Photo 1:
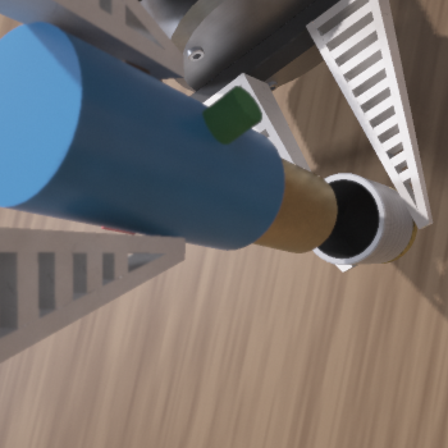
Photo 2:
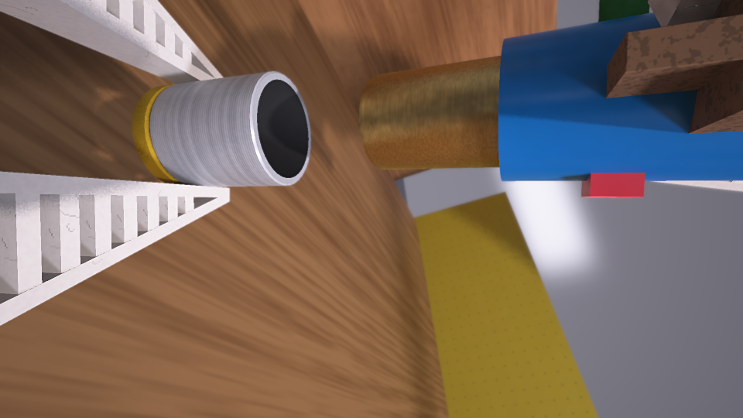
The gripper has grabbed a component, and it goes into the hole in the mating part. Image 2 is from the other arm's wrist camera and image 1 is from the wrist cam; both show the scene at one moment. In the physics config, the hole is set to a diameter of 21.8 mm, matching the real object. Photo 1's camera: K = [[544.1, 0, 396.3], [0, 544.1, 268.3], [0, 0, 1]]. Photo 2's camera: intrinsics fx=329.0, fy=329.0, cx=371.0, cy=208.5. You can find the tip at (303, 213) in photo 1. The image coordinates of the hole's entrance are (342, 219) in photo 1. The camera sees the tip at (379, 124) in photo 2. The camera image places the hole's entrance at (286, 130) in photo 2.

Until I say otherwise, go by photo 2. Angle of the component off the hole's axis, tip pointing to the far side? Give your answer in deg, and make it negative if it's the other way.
9.0

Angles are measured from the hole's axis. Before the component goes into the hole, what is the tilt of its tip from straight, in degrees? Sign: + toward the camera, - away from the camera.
-9.0°

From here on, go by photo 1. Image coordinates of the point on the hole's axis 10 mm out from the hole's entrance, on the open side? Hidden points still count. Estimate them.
(326, 216)

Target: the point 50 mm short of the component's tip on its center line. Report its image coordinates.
(118, 149)

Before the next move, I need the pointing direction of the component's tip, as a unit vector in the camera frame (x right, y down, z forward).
[0.40, 0.10, 0.91]

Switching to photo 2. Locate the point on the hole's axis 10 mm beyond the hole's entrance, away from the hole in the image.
(326, 127)

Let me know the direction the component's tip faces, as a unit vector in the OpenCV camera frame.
[-0.90, -0.03, 0.43]

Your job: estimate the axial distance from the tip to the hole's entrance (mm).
21.9 mm

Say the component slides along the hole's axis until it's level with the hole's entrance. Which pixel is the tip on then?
(286, 130)

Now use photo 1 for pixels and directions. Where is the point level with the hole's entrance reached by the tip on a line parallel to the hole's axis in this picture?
(342, 219)
